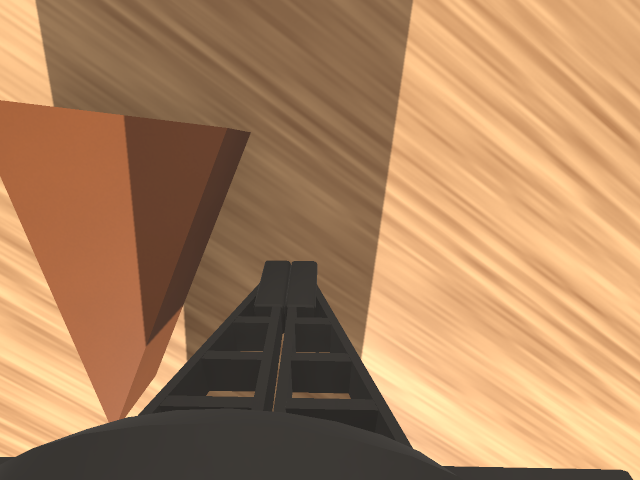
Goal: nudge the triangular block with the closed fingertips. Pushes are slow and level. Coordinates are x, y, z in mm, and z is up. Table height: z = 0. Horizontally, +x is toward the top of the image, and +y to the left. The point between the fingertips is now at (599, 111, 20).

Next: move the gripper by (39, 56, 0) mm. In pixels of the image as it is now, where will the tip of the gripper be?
(110, 157)

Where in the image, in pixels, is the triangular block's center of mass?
(132, 226)

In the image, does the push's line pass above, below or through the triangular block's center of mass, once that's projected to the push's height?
Above it

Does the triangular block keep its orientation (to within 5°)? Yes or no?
No

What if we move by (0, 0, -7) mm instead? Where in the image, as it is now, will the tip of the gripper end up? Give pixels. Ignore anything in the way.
(293, 267)

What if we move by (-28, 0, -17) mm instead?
(296, 322)

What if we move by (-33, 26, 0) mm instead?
(222, 357)
